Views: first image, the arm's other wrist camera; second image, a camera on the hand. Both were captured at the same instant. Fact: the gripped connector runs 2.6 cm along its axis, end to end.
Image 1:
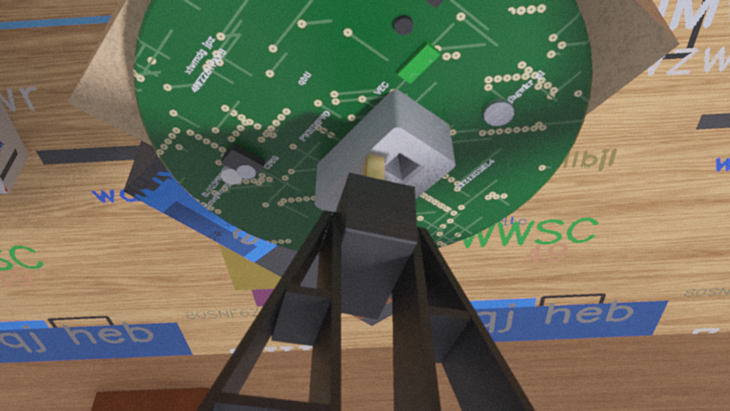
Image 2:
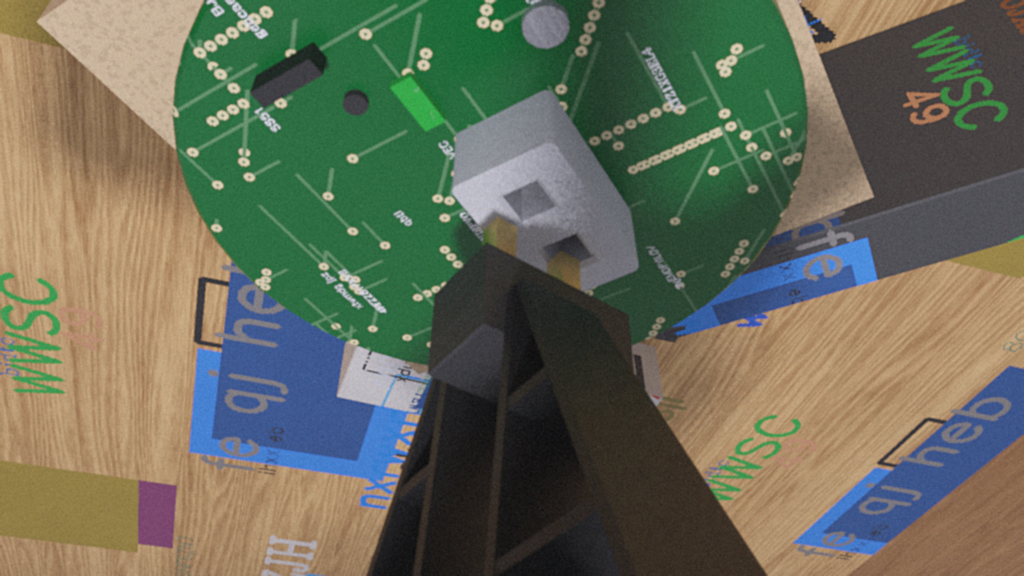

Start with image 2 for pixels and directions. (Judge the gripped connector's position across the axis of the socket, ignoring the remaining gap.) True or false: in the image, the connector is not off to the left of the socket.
False

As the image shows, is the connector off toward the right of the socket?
No

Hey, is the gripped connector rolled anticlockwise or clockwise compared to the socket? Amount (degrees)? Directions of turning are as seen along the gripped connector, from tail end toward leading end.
anticlockwise, 23 deg

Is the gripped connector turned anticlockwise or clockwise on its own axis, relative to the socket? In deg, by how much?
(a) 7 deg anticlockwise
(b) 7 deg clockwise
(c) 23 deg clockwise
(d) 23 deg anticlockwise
d

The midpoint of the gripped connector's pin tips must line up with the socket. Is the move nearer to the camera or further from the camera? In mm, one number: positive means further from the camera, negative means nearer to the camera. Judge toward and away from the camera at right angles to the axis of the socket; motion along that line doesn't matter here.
-3

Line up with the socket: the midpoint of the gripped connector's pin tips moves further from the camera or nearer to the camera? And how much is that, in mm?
nearer, 3 mm
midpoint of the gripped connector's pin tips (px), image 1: [366, 181]
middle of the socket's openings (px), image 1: [382, 185]
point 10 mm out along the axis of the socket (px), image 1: [384, 219]
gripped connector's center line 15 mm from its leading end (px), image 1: [364, 233]
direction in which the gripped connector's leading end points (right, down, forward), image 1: [0.02, -0.72, 0.69]
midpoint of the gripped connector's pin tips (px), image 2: [532, 245]
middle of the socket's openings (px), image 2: [549, 230]
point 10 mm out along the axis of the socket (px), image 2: [551, 278]
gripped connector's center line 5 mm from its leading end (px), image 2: [532, 269]
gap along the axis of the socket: 0 mm
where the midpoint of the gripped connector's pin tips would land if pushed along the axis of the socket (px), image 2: [532, 244]
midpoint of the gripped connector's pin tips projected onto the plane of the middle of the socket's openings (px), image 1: [366, 180]

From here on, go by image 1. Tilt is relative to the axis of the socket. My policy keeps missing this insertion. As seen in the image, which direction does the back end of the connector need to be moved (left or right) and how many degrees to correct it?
Right, 2 degrees

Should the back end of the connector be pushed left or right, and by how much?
Right, 2°
